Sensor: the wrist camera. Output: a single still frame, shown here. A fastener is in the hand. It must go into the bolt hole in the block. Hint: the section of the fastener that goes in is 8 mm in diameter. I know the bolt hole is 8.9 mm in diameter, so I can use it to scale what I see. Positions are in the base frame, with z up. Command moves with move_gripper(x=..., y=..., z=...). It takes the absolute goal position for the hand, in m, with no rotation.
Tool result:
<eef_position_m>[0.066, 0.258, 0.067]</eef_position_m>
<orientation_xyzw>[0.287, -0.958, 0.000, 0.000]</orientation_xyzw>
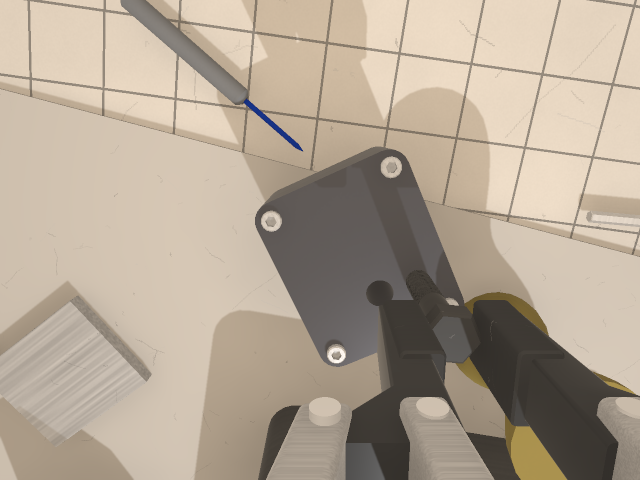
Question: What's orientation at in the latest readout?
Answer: [0.287, -0.958, 0.000, 0.000]
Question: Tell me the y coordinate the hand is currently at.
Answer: 0.258 m
